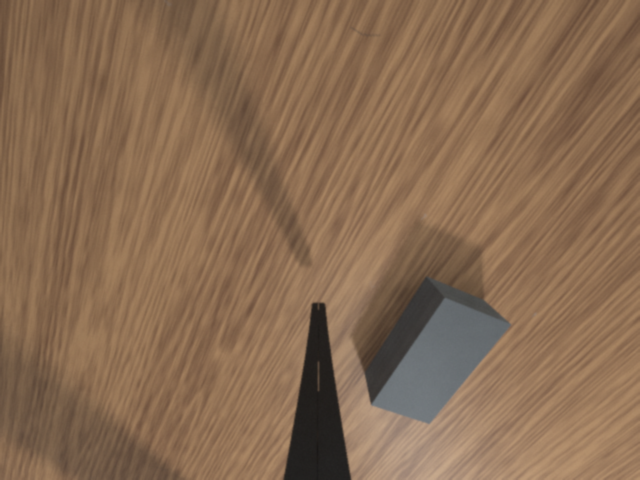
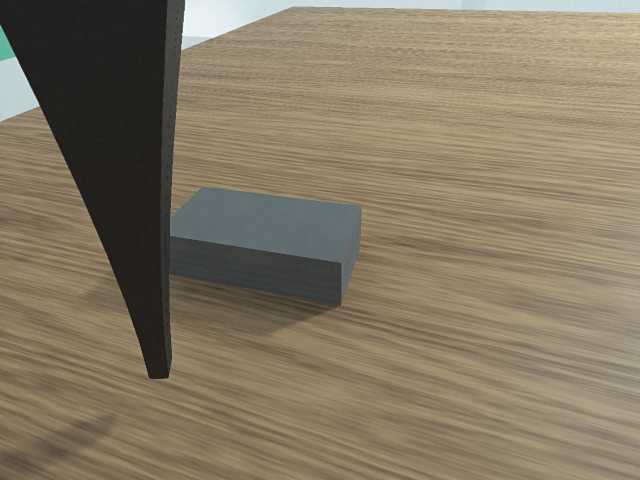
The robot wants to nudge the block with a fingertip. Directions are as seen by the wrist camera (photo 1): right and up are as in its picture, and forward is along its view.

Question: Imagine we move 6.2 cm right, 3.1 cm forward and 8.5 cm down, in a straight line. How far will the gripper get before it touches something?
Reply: About 5.7 cm
